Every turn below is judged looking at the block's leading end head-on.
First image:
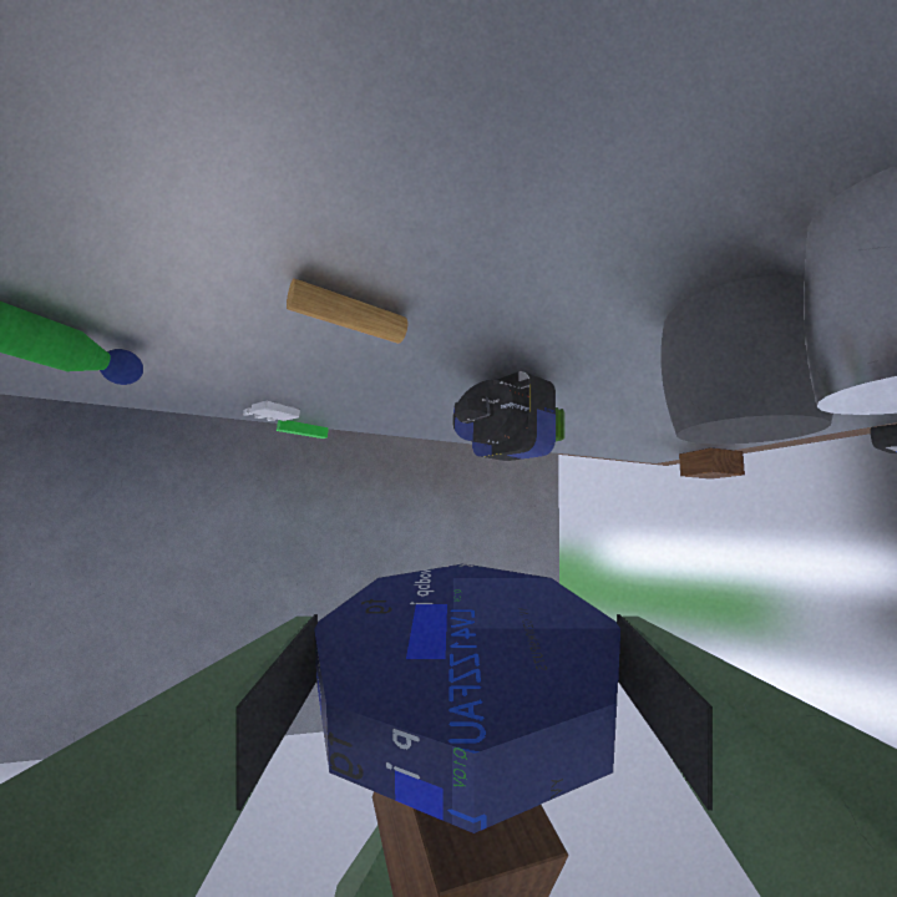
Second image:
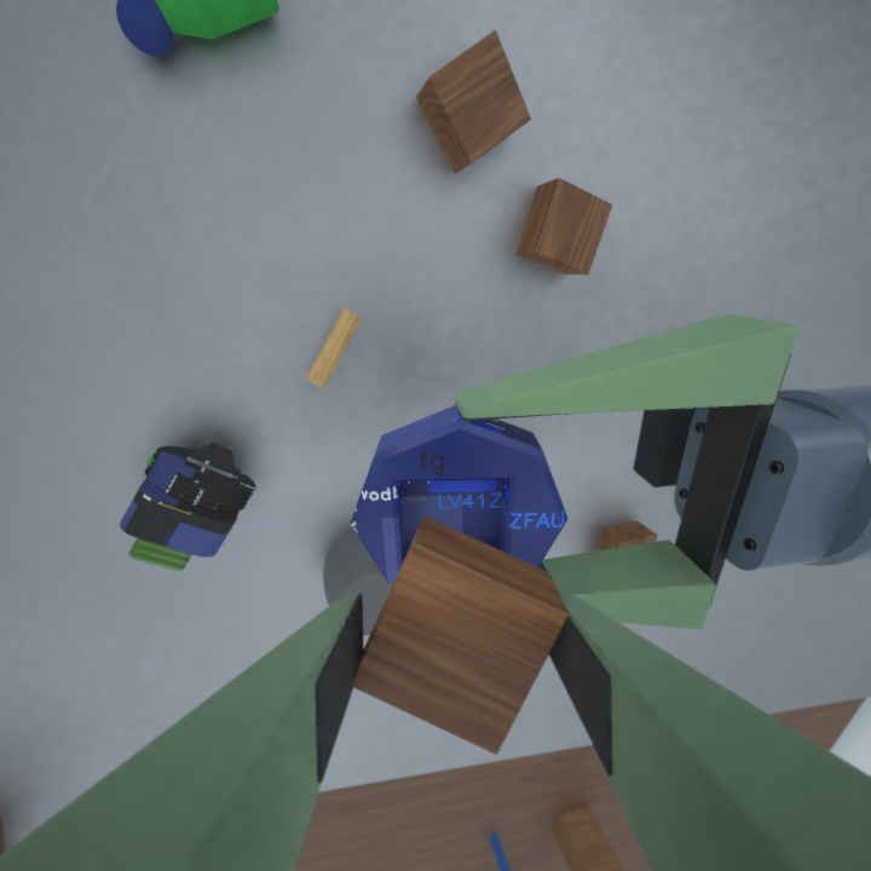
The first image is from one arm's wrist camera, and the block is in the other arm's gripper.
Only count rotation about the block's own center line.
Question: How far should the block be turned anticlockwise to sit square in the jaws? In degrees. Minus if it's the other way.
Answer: -25.4
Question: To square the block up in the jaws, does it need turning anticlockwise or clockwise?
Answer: Clockwise
